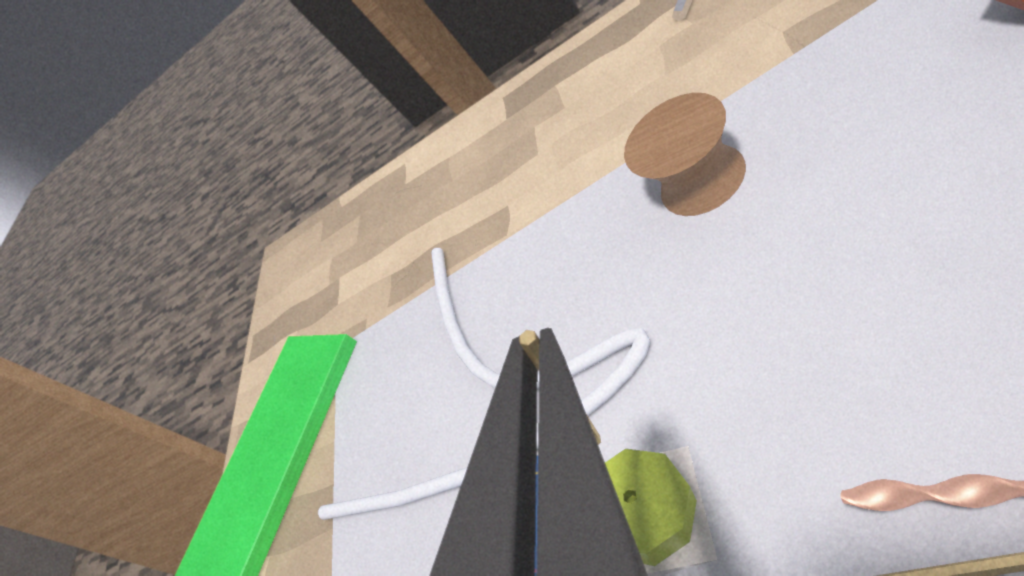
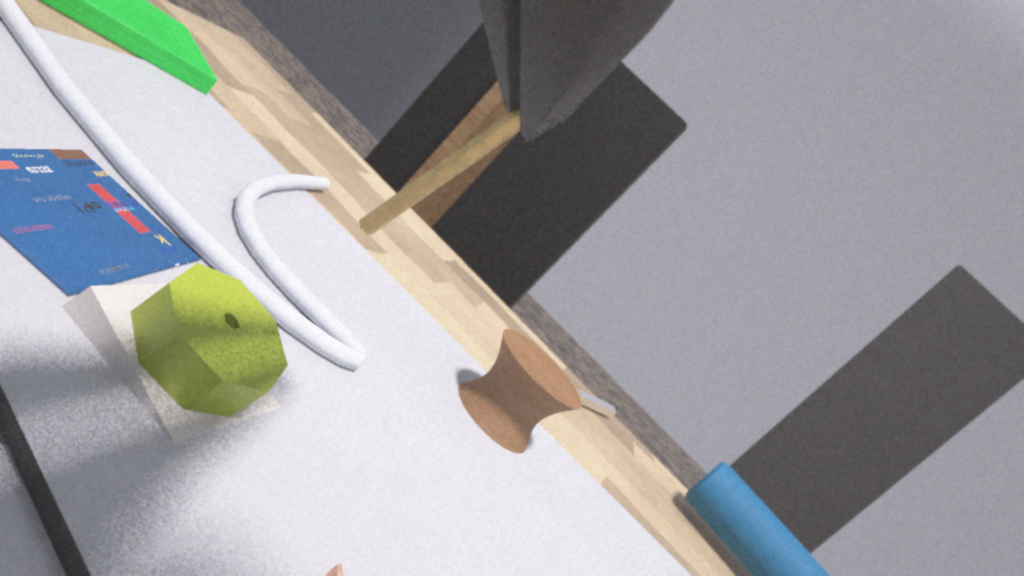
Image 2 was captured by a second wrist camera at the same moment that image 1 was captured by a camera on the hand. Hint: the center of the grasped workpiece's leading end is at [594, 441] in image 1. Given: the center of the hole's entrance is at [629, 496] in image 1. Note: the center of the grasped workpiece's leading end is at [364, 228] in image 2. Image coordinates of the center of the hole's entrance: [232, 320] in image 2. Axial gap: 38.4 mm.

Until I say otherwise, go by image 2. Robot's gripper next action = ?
It's lined up and straight, so guide it straight in.
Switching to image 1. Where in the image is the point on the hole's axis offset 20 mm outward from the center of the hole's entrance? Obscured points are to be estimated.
[612, 469]
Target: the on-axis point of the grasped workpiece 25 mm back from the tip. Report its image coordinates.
[565, 395]
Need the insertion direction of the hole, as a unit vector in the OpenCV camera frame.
[0.37, 0.59, 0.72]
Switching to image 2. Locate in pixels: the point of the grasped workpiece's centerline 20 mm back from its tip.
[439, 175]
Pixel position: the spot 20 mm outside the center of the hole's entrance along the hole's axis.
[299, 273]
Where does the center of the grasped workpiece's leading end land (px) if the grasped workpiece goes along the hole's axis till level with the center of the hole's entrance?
[232, 321]
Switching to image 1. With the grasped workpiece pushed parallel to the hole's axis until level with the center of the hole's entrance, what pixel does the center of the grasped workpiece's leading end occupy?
[630, 496]
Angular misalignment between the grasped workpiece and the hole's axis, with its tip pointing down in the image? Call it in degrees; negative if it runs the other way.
0
